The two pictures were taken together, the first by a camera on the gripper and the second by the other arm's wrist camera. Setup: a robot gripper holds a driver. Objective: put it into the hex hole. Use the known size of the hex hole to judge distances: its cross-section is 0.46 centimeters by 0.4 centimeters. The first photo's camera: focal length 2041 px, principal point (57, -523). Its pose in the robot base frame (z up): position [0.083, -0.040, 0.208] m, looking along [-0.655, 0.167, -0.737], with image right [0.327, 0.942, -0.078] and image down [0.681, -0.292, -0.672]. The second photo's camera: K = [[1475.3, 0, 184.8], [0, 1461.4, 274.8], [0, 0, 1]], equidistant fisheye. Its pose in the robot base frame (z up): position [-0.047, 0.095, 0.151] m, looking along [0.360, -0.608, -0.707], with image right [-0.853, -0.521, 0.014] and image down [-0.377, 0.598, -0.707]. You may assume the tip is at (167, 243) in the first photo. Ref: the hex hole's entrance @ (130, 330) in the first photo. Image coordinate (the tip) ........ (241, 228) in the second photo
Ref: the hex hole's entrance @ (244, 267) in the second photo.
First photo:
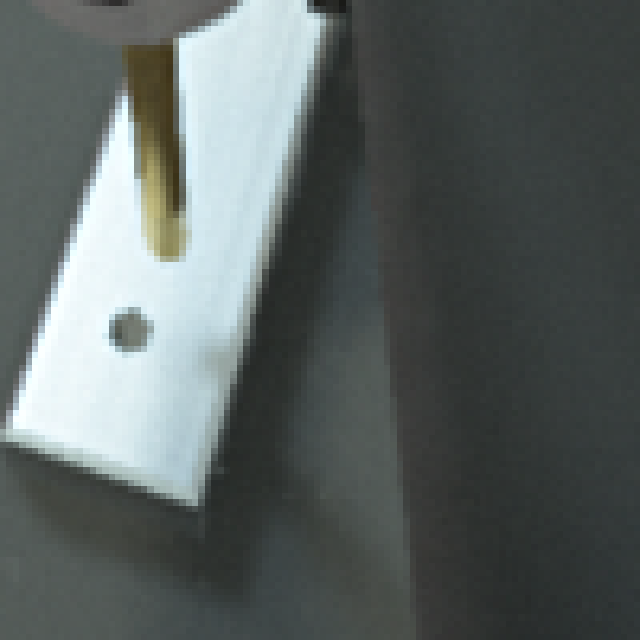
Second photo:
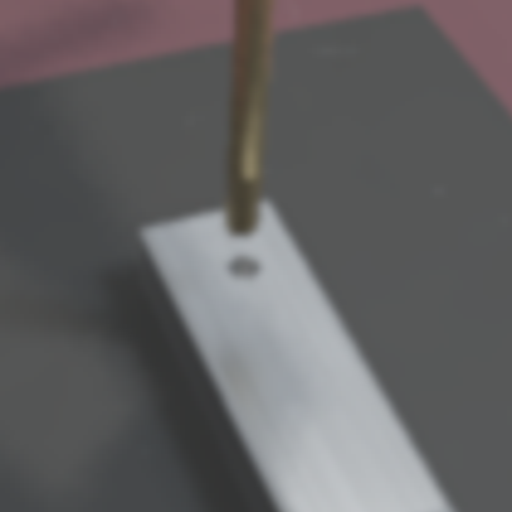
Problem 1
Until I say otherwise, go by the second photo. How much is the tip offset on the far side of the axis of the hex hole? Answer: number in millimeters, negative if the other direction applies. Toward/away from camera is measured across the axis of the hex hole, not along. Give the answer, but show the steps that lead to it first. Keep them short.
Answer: The second photo: tip at (241, 228), hex hole at (244, 267)
The first photo: tip at (167, 243), hex hole at (130, 330)
Let g be the gap along the axis, d the offset away from the second photo's camera, and s the offset to the right in the second photo
s ≈ -0.6 mm
In the second photo it looks 4.8 mm out along the axis: 0.71 g + 0.7 d = 4.8
In the first photo it looks 6.6 mm out along the axis: 0.34 g - 0.6 d + 0.72 s = 6.6
Solving: g = 11.8 mm, d = -5.1 mm
=> -5.1

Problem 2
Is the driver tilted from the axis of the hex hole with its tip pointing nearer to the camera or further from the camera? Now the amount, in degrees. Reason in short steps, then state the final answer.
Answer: If it were straight, the driver would be seen about 47° from end-on
It's seen about 47° from end-on
Its back end leans 47 - 47 = 0°
=> 0°

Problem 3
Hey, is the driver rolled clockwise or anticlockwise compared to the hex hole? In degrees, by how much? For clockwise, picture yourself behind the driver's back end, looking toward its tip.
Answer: Unclear from this view: somewhere between 27° clockwise and 6° anticlockwise. A closer look or another angle would help.

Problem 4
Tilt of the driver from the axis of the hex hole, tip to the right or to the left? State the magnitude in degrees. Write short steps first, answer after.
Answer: Tip at (241, 228)
30 mm back along its center line: (253, 28)
If it were straight, that would be at (252, 27)
The difference has a component of 0.7 px to the right
At about 9.29 px/mm, that's 0.7 / 9.29 = 0.1 mm
Its back end leans asin(0.1 / 30) = 0° that way
=> 0°
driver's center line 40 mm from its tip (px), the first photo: (147, 25)
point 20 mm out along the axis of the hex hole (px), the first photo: (117, 244)
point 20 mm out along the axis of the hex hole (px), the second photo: (251, 149)
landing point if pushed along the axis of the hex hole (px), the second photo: (237, 295)
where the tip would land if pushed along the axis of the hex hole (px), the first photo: (172, 293)

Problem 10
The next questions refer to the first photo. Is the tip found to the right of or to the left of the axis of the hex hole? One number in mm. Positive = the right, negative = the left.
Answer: 4.3

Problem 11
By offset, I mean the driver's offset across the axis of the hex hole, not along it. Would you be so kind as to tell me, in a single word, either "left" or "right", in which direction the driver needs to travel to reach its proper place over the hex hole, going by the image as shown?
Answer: left
